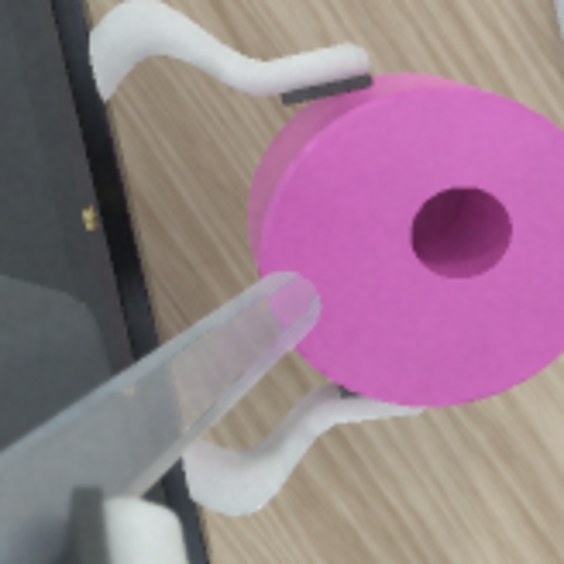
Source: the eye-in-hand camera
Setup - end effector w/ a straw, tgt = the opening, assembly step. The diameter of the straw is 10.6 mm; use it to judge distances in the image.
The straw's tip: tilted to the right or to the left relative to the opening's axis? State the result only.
Right
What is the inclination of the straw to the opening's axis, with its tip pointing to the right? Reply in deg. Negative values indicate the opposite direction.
20
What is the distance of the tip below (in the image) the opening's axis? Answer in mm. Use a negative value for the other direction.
7.5
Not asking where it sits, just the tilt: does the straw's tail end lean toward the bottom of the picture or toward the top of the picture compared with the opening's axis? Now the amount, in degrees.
Up, 4°
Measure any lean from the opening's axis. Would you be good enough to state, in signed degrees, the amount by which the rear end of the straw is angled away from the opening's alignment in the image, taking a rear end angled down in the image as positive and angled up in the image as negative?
-4°
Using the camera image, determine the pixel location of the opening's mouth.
(460, 233)
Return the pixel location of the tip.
(286, 304)
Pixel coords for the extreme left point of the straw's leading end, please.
(252, 300)
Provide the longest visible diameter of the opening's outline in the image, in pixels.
102 px
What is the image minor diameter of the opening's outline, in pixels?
91 px
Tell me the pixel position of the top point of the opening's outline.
(465, 186)
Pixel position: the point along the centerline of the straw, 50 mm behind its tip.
(183, 387)
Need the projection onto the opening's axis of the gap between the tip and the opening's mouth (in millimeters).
23.1 mm
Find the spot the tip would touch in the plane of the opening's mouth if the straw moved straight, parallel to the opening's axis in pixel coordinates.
(271, 267)
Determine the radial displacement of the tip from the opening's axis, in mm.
31.9 mm
